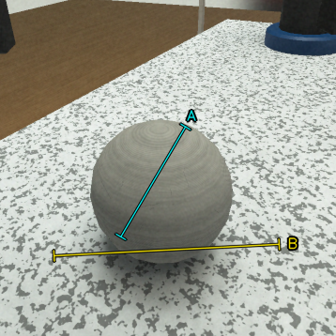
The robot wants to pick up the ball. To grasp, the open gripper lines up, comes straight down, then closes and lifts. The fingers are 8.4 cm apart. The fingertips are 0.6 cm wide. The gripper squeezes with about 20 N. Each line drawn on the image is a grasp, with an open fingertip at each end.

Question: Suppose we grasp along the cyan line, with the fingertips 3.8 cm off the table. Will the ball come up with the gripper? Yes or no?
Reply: Yes
